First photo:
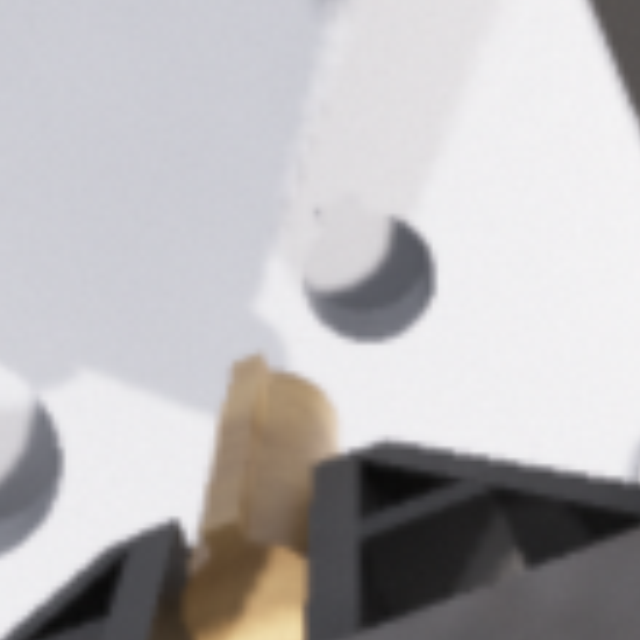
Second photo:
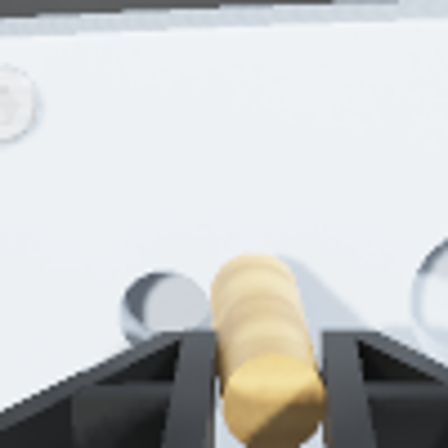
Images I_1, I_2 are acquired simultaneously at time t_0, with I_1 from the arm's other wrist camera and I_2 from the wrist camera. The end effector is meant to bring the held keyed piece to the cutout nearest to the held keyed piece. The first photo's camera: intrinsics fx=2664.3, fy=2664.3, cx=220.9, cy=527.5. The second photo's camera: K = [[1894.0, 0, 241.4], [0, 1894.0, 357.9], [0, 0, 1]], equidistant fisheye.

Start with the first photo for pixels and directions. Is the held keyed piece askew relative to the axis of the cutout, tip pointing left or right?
right
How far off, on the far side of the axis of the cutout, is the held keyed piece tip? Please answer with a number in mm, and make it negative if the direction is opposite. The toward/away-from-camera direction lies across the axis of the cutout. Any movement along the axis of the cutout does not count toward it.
6.4
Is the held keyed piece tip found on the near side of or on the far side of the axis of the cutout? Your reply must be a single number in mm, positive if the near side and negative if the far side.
-6.4
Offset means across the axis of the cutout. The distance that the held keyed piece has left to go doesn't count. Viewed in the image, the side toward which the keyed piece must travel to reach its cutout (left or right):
Right
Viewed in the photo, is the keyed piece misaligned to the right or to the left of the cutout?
Left
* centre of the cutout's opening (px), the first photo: (369, 278)
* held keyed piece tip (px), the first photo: (278, 429)
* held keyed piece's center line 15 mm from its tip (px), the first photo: (267, 519)
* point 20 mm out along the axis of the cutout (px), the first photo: (386, 370)
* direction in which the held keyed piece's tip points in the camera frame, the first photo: [0.06, -0.36, 0.93]
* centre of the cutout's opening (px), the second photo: (165, 315)
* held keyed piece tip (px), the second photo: (253, 294)
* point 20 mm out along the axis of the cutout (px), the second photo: (152, 388)
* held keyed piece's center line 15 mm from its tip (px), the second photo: (263, 349)
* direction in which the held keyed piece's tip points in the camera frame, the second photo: [-0.05, -0.31, 0.95]
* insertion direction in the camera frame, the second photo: [0.01, -0.31, 0.95]
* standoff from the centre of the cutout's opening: 8.5 mm
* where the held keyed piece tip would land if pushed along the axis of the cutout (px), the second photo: (254, 268)
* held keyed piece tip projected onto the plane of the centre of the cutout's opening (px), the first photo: (276, 388)
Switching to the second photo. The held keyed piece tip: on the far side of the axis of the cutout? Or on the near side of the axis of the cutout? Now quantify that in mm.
5.3 mm to the near side
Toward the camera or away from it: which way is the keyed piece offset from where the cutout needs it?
Toward
